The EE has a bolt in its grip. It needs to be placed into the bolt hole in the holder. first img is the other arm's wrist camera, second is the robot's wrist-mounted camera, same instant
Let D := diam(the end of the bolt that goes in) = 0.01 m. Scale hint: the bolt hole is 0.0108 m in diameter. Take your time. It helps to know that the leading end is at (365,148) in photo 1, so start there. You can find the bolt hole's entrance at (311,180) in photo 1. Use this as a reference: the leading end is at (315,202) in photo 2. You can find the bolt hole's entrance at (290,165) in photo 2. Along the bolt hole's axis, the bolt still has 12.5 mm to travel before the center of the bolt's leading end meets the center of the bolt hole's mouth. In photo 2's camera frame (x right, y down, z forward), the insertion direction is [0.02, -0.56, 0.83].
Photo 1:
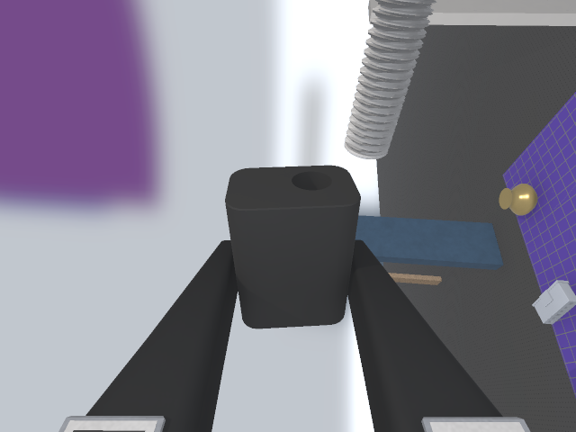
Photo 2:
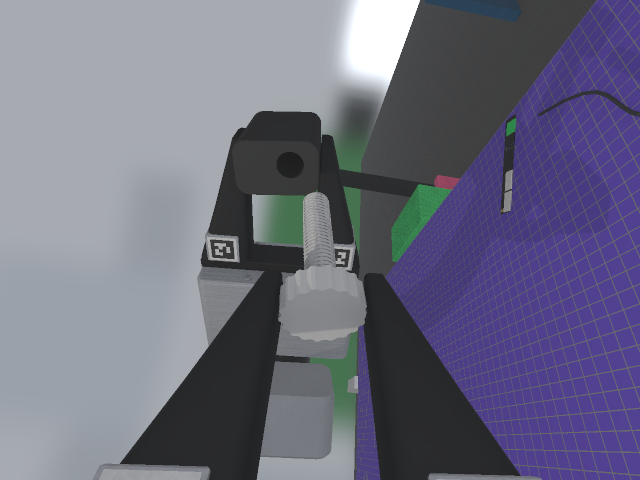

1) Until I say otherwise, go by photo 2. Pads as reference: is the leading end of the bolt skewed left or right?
left
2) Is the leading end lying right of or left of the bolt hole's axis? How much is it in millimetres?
right, 11.8 mm
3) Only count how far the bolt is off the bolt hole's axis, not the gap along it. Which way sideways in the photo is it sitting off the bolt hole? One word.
right
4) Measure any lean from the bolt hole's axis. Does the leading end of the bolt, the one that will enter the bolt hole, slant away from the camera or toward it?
toward
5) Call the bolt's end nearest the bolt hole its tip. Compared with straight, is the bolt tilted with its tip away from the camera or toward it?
It's tilted with its tip toward the camera.
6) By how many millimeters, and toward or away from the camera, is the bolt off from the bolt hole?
7.8 mm away from the camera.
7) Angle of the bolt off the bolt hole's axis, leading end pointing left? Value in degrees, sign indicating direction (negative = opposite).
5.4
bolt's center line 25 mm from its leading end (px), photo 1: (400,17)
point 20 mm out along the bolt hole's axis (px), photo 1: (314,103)
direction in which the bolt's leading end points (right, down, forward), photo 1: [-0.07, 0.74, 0.67]
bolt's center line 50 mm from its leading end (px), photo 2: (323,313)
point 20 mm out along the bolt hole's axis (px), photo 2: (284,187)
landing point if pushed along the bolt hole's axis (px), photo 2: (316,187)
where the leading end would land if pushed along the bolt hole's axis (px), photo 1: (358,196)
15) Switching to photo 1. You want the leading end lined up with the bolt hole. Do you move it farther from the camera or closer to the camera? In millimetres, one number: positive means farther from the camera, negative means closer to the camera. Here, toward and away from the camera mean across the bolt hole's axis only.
7.0
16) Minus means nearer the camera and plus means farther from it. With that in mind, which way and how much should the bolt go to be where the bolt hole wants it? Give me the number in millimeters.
+7.0 mm
